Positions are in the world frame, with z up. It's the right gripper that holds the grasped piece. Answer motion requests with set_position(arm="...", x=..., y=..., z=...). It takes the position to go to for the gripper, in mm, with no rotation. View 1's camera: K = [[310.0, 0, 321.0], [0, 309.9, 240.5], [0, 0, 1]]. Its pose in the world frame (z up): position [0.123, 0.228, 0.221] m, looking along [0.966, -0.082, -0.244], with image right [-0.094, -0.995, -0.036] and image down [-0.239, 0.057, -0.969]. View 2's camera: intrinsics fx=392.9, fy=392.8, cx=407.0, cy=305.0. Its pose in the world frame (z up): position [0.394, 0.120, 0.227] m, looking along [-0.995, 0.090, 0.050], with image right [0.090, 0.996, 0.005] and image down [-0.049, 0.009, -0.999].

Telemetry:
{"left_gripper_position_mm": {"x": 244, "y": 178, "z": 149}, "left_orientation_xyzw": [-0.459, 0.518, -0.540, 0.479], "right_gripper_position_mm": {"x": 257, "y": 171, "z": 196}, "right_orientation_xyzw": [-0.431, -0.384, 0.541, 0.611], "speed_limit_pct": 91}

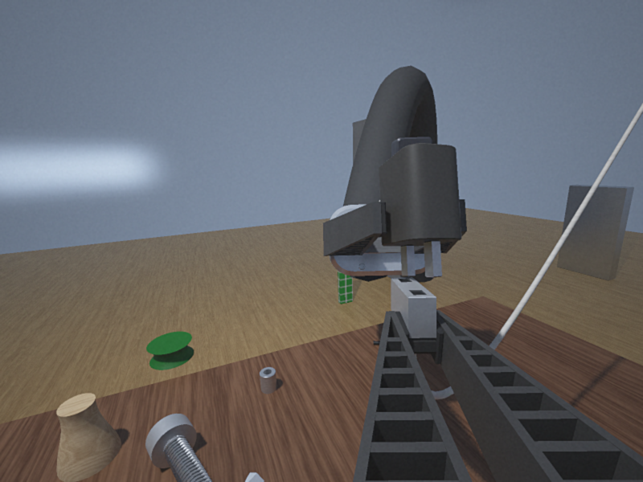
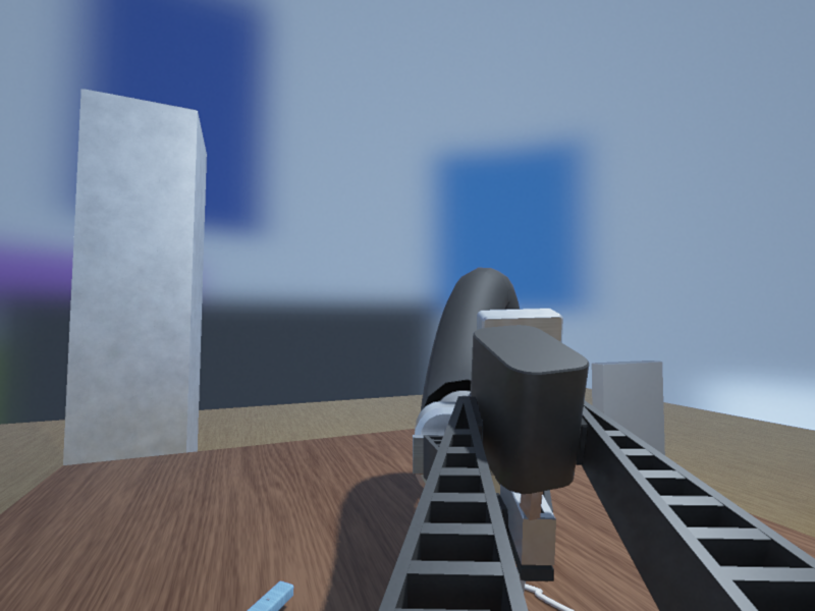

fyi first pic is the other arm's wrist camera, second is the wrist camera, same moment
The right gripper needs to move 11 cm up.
set_position(arm="right", x=257, y=171, z=306)
